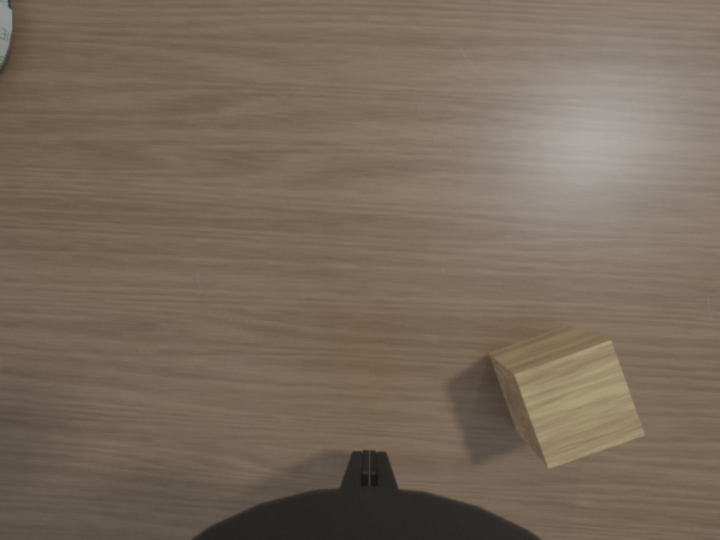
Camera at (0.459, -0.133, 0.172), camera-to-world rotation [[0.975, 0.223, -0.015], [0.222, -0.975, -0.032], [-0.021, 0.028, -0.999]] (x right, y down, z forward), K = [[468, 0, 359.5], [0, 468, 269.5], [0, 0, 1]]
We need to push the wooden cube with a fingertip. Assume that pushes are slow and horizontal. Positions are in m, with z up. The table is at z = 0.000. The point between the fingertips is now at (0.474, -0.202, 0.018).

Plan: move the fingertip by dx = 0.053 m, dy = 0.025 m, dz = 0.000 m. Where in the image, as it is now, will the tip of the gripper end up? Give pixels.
(543, 437)

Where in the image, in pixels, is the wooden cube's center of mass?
(559, 390)

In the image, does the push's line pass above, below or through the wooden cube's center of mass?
Below it

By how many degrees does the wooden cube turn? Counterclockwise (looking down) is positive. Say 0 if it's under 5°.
19

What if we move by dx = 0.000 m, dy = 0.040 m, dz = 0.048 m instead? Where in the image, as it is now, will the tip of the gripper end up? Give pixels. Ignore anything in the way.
(408, 400)

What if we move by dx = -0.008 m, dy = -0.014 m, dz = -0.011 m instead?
(337, 491)

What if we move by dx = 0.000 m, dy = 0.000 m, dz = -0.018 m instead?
(369, 449)
